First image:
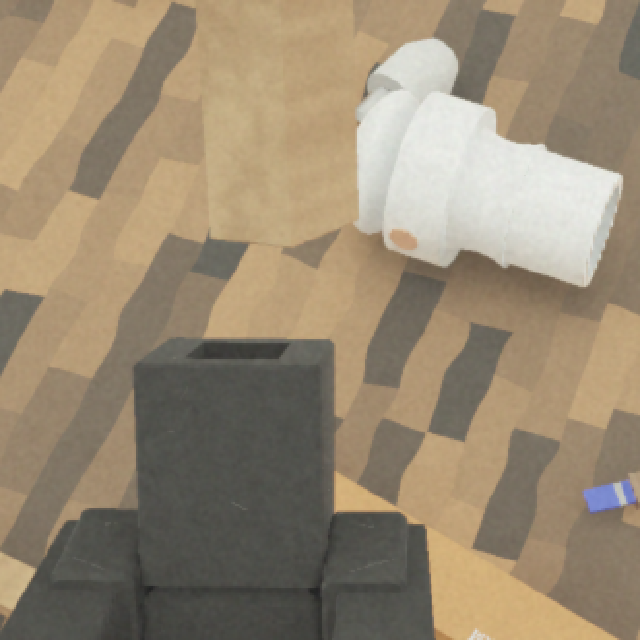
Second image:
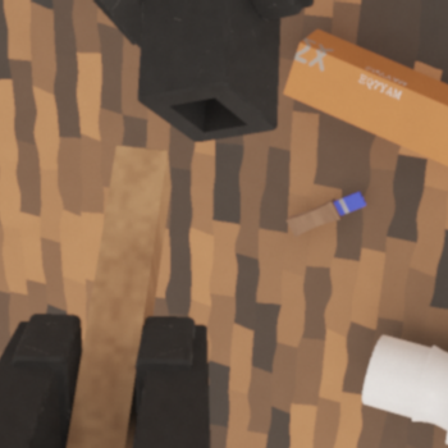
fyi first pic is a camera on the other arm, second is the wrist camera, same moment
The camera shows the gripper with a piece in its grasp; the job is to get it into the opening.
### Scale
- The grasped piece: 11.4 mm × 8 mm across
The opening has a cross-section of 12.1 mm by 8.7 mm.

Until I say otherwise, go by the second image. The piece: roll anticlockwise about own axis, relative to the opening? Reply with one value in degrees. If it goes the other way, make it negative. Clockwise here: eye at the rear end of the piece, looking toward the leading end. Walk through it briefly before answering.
Across its leading end, its midline runs from [120, 163] to [169, 168]
Matched to the opening, that would run from [123, 169] to [166, 162]
So it's rolled about 27° clockwise
So: -27
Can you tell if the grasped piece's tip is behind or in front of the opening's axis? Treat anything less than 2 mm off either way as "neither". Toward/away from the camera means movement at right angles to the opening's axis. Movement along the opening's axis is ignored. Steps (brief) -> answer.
The second image: leading end at [144, 165], opening at [209, 115]
The first image: leading end at [286, 230], opening at [239, 350]
Let g be the gap along the axis, d the offset away from the second image's camera, and s the offset to the right in the second image
s ≈ -10.2 mm
In the second image it looks 8.4 mm out along the axis: 0.92 g + 0.39 d + 0.01 s = 8.4
In the first image it looks 4.3 mm across the axis (right is positive): 0.62 d - 0.78 s = 4.3
Solving: g = 11.7 mm, d = -5.9 mm
So: in front
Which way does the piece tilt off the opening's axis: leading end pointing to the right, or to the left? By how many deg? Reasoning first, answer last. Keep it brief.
Leading end at [144, 165]
30 mm back along its center line: [118, 339]
If it were straight, that would be at [134, 348]
The difference has a component of 15.4 px to the left
At about 6.56 px/mm, that's 15.4 / 6.56 = 2.3 mm
Its rear end leans asin(2.3 / 30) = 4° that way, so its leading end points to the right
So: right, 4°
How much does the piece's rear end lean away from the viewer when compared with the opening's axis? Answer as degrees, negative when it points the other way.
-9
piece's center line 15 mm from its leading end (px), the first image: [278, 51]
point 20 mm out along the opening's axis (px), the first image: [235, 134]
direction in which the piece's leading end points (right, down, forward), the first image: [0.01, 0.91, 0.40]
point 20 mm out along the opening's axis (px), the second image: [204, 229]
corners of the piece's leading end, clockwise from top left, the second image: [116, 144], [167, 149], [171, 185], [123, 181]
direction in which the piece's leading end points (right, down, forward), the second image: [0.10, -0.93, 0.35]
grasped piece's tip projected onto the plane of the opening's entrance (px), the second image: [148, 97]
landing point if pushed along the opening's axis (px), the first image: [288, 365]
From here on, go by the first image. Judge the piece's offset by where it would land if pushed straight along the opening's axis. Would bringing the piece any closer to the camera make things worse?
Yes
